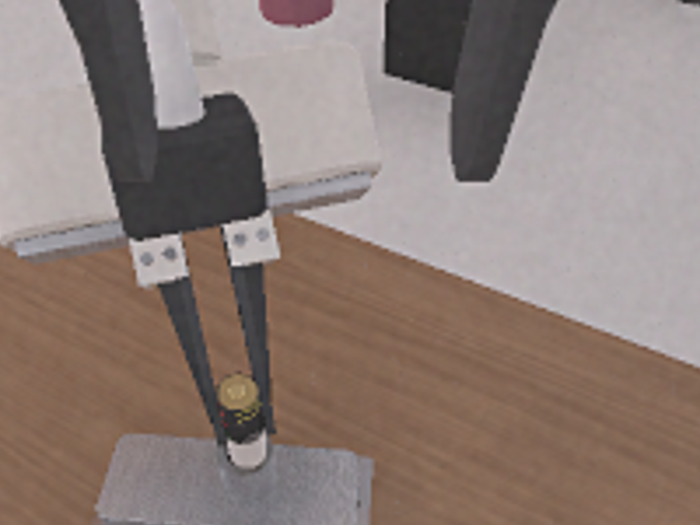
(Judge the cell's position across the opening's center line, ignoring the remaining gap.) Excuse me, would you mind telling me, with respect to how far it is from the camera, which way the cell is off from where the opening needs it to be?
Too near the camera
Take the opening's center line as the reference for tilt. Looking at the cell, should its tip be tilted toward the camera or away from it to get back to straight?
toward
